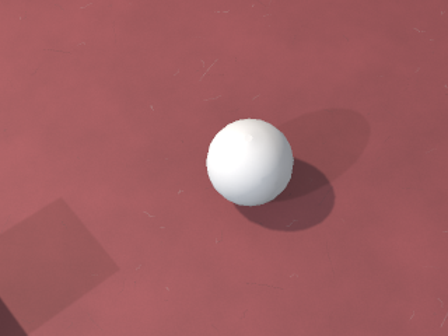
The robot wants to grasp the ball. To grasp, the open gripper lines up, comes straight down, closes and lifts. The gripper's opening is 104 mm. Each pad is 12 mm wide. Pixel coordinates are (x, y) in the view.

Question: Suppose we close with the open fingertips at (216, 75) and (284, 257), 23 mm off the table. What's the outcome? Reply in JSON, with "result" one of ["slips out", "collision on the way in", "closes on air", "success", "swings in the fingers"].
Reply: {"result": "success"}
